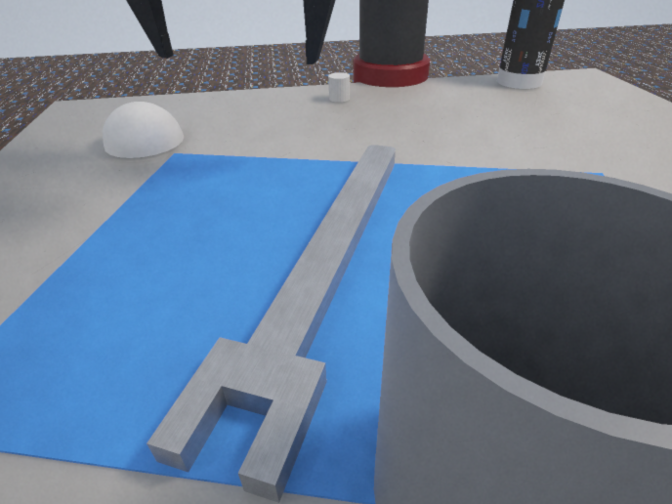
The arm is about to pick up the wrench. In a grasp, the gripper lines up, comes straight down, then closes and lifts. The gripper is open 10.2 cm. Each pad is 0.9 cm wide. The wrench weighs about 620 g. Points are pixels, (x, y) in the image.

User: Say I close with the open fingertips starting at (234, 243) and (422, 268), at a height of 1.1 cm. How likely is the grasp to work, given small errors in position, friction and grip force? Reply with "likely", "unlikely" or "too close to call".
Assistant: too close to call
